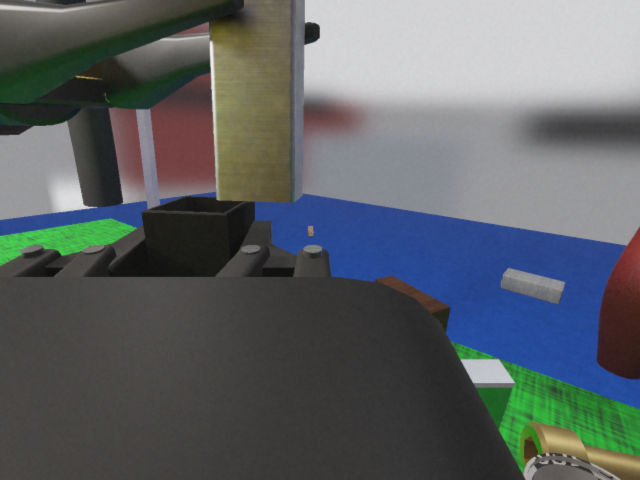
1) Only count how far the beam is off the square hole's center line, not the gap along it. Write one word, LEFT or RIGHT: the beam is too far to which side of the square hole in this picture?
RIGHT
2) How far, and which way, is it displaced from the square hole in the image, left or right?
17.1 mm right
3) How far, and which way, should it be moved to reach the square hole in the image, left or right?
17.1 mm left
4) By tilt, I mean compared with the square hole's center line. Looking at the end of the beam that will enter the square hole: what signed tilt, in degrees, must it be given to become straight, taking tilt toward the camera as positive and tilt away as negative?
-4°
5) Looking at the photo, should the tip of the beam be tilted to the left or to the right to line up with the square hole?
To the right.
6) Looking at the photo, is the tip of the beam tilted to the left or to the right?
To the left.
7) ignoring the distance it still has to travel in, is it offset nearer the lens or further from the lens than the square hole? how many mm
nearer the lens, 12.1 mm
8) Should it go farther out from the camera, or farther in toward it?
Farther out from the camera, 12.1 mm.
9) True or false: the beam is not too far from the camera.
True
